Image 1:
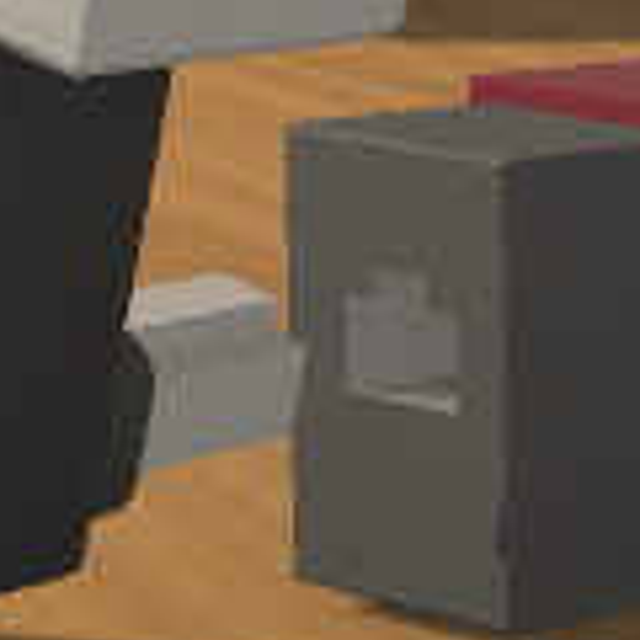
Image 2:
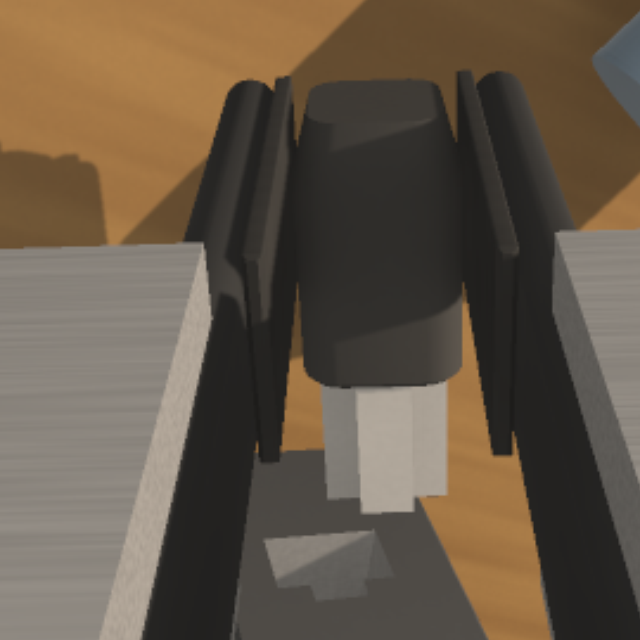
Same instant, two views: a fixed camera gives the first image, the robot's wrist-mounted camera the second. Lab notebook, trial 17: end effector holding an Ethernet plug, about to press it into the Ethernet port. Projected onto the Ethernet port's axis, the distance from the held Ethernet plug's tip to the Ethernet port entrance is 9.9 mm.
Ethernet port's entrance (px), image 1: [401, 353]
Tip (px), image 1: [238, 359]
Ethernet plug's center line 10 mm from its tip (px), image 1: [128, 383]
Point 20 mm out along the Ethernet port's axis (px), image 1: [154, 392]
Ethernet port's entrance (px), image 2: [328, 557]
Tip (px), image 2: [386, 477]
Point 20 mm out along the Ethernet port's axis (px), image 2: [353, 392]
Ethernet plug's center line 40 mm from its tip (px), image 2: [374, 100]
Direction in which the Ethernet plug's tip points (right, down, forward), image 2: [0.04, 0.90, 0.43]
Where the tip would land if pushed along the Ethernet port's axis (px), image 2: [373, 555]
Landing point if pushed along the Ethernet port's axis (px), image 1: [358, 340]
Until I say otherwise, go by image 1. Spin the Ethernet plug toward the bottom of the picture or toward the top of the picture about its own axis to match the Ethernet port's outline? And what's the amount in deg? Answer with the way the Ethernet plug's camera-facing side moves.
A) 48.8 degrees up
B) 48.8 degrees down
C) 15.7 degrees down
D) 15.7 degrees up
D
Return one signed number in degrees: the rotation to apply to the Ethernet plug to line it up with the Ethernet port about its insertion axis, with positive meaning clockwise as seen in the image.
-15.7
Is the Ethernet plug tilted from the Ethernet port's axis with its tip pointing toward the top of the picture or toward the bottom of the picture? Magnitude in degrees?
Up, 2.7 degrees
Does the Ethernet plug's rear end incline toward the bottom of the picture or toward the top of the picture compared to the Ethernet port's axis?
Down
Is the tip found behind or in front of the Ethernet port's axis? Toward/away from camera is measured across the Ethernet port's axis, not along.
Behind
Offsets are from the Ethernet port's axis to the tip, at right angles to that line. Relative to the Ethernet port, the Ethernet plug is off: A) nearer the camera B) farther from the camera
B
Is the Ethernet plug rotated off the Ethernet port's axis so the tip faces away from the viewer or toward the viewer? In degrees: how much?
Away, 9.2 degrees
